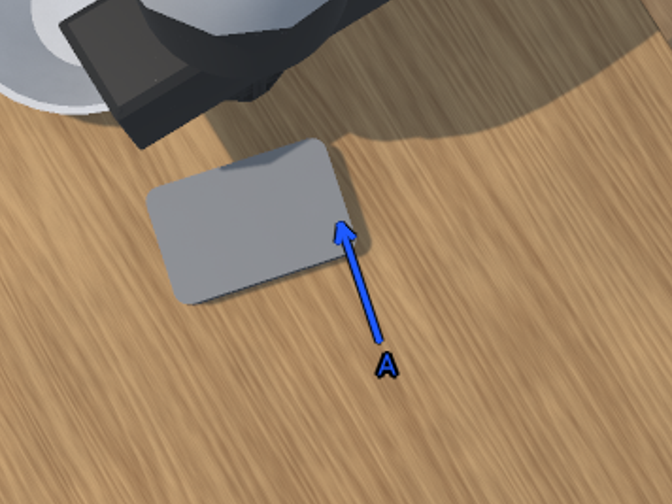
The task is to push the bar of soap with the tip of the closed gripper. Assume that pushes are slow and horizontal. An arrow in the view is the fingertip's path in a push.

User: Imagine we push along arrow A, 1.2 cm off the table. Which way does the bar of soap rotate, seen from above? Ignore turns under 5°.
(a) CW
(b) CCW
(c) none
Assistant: b

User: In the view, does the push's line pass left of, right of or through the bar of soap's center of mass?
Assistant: Right of it

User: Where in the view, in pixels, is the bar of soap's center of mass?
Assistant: [251, 223]

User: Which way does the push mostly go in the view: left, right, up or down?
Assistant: up

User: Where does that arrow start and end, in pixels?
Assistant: From [379, 340] to [340, 224]
